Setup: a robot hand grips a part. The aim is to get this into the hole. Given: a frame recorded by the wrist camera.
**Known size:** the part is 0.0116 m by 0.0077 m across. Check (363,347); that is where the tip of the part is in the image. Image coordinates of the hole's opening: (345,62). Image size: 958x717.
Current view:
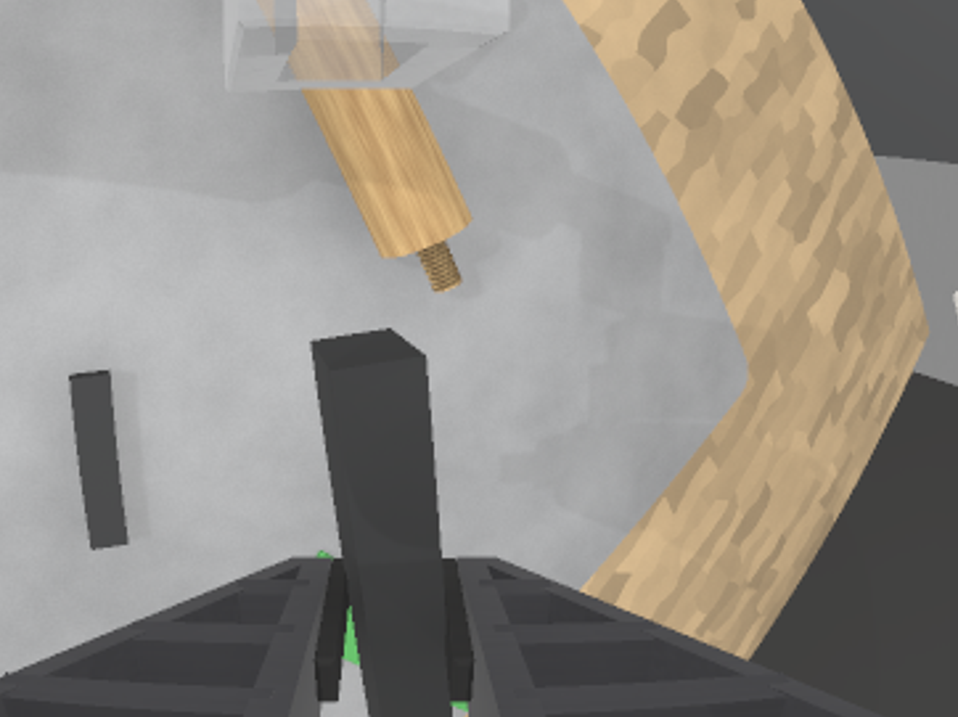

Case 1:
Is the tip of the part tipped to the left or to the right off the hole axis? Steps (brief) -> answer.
Tip at (363,347)
30 mm back along its center line: (396,629)
If it were straight, that would be at (378,641)
The difference has a component of 19.0 px to the right
At about 9.6 px/mm, that's 19.0 / 9.6 = 2.0 mm
Its back end leans asin(2.0 / 30) = 4° that way, so its tip points to the left
Answer: Left
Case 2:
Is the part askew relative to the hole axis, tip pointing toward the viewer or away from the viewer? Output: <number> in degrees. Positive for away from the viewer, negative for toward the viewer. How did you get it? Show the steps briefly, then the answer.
Tip at (363,347)
30 mm back along its center line: (396,629)
If it were straight, that would be at (378,641)
The difference has a component of 9.7 px away from the viewer
At about 5.42 px/mm, that's 9.7 / 5.42 = 1.8 mm
Its back end leans asin(1.8 / 30) = 3° that way, so its tip points toward the viewer
Answer: -3
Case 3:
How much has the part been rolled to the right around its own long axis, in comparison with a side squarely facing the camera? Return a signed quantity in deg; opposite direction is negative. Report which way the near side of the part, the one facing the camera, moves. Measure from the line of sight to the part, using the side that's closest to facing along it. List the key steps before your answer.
Across its tip, its midline runs from (319,354) to (406,340)
Square to the camera, that would run from (318,352) to (408,342)
So it's rolled about 11° to the right
Answer: 11
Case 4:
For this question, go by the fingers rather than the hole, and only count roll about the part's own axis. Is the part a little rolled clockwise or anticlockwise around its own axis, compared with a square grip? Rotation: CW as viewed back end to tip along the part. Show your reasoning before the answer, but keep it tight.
Across its tip, its midline runs from (319,354) to (406,340)
Square in the fingers, that would run from (319,351) to (408,343)
So it's rolled about 15° clockwise
Answer: Clockwise
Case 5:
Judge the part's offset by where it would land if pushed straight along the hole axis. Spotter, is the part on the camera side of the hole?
No
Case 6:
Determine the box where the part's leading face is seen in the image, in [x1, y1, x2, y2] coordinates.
[310, 328, 426, 371]
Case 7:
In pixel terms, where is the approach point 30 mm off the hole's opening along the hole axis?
(361,451)
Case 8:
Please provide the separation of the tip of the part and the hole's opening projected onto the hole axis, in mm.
22.9
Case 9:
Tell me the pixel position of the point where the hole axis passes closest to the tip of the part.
(356,363)
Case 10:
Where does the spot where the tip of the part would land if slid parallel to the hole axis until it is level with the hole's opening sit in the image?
(353,80)
